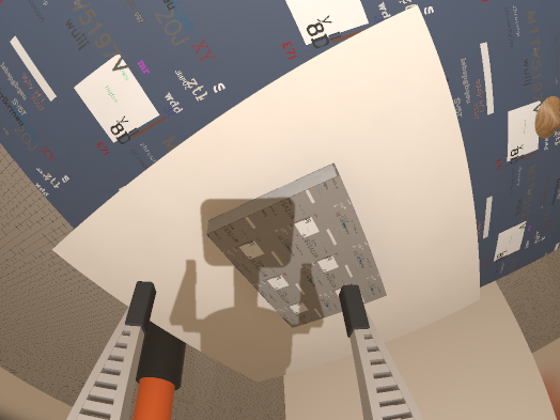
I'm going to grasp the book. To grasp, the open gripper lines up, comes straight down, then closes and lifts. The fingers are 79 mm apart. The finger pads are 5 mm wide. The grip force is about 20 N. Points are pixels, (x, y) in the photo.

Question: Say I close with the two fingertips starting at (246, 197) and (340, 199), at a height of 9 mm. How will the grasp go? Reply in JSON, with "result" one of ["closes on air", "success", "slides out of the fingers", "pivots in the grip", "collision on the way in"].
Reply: {"result": "collision on the way in"}
